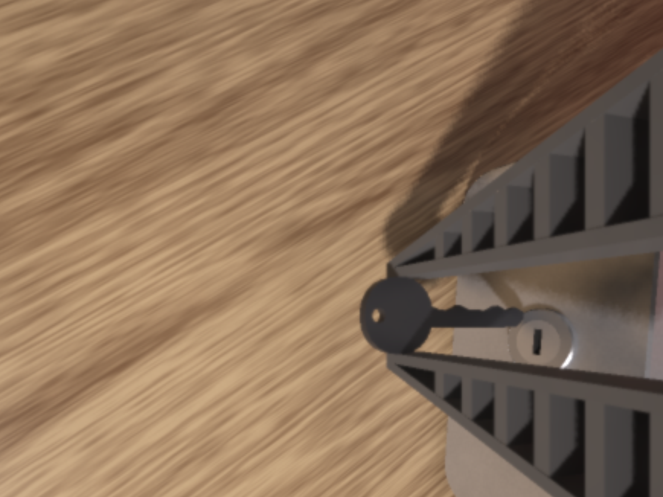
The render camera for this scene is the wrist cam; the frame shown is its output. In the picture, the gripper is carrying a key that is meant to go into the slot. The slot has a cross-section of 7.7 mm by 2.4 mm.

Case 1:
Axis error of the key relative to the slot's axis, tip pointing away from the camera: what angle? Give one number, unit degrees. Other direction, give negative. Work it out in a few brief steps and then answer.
Tip at (520, 315)
50 mm back along its center line: (378, 315)
If it were straight, that would be at (384, 308)
The difference has a component of 6.1 px away from the camera
At about 2.28 px/mm, that's 6.1 / 2.28 = 2.7 mm
Its back end leans asin(2.7 / 50) = 3° that way, so its tip points towards the camera
Answer: -3

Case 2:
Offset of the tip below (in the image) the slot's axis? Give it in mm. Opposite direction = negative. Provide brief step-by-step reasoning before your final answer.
Tip at (520, 315), slot at (537, 342)
Gap along the axis ≈ 0.2 mm
Pushed straight in, it lands at (521, 315)
Its miss has a component of 25.8 px up in the image
Scale that way ≈ 3.3 px/mm
Offset = 25.8 / 3.3 = 7.8 mm
Answer: -7.8

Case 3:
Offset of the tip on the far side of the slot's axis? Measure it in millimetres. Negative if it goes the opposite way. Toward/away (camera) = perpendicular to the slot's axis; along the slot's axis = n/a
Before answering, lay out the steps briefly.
Tip at (520, 315), slot at (537, 342)
Gap along the axis ≈ 0.2 mm
Pushed straight in, it lands at (521, 315)
Its miss has a component of 16.7 px away from the camera
Scale that way ≈ 3.19 px/mm
Offset = 16.7 / 3.19 = 5.2 mm
Answer: 5.2

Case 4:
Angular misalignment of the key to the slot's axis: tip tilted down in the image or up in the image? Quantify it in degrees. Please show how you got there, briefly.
Tip at (520, 315)
50 mm back along its center line: (378, 315)
If it were straight, that would be at (384, 308)
The difference has a component of 6.8 px down in the image
At about 3.63 px/mm, that's 6.8 / 3.63 = 1.9 mm
Its back end leans asin(1.9 / 50) = 2° that way, so its tip points up in the image
Answer: 2° up
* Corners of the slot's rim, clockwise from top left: (534, 328), (542, 329), (540, 355), (532, 354)
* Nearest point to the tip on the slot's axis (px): (536, 342)
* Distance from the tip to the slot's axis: 9.4 mm
